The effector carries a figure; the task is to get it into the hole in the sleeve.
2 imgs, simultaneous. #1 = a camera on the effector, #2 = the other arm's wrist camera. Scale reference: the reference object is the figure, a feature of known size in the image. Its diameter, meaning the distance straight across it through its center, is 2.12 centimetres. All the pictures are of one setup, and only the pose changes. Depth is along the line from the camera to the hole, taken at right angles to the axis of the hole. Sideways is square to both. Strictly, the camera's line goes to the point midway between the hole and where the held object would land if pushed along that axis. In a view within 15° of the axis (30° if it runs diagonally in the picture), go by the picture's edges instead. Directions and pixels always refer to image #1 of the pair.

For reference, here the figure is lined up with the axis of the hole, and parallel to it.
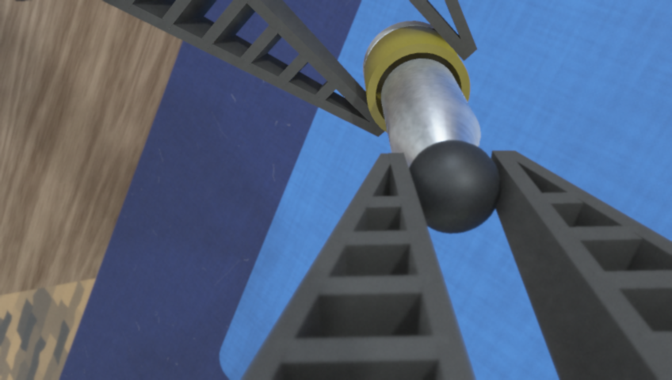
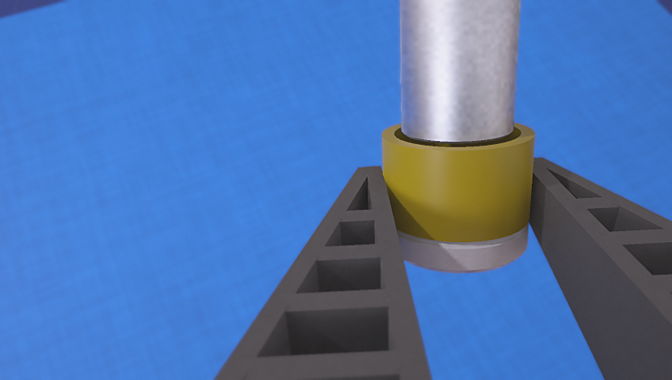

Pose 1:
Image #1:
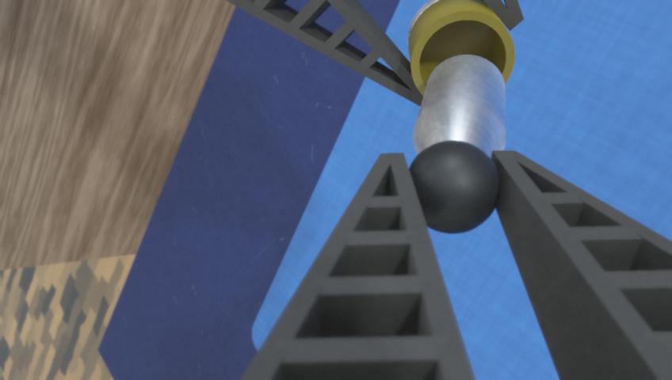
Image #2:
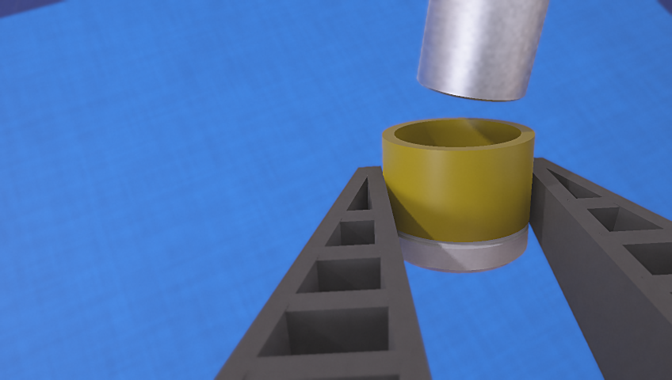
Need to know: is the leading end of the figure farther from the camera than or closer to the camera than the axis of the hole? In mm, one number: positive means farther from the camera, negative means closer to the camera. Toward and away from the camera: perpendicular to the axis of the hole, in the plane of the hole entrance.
+4.9
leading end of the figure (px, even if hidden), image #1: [464, 90]

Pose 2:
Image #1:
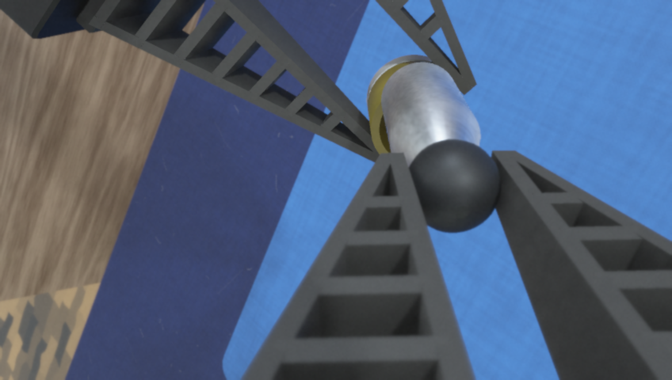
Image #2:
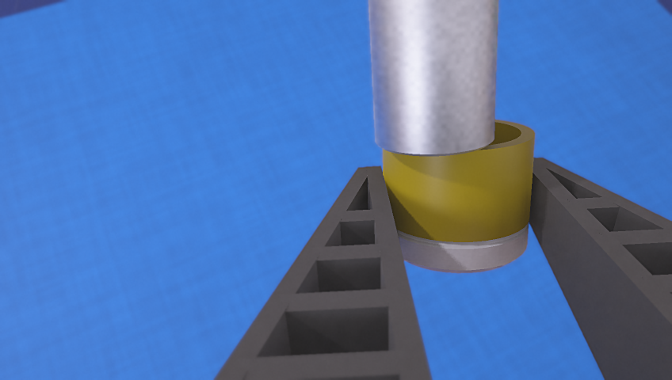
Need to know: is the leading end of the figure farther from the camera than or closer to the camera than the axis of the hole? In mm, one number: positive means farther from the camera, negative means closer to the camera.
-9.3
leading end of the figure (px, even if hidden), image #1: [418, 98]

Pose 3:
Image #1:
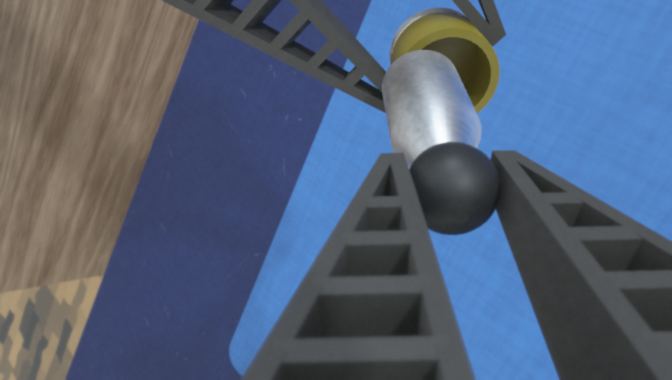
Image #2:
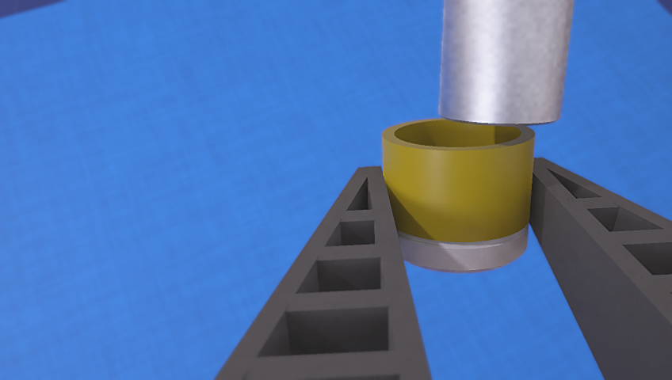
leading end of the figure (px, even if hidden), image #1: [419, 85]

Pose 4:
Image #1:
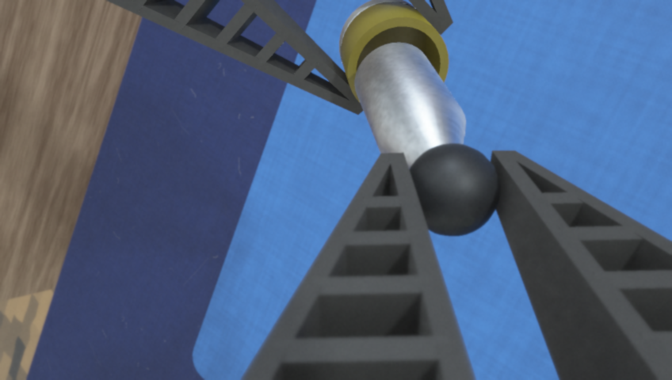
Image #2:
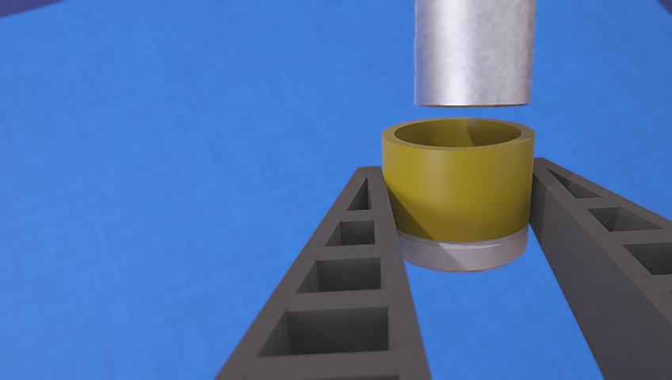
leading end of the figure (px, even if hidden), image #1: [392, 78]

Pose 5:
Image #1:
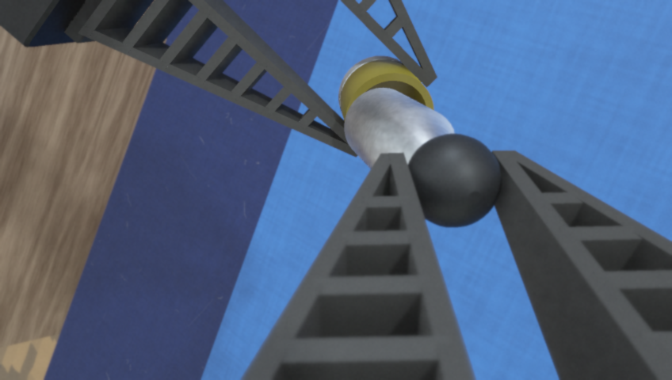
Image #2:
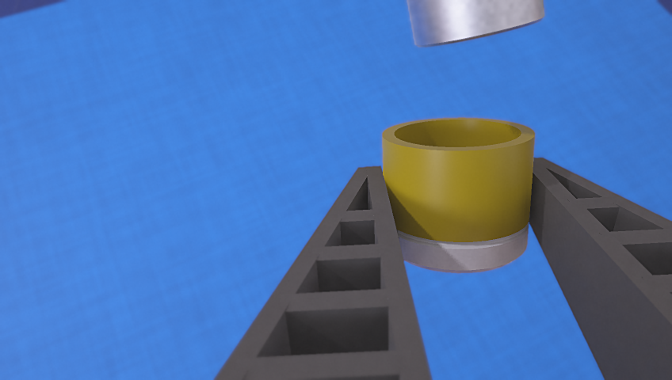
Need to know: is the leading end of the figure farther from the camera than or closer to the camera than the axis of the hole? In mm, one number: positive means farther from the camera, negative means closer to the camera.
-7.6
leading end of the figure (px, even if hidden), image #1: [379, 124]
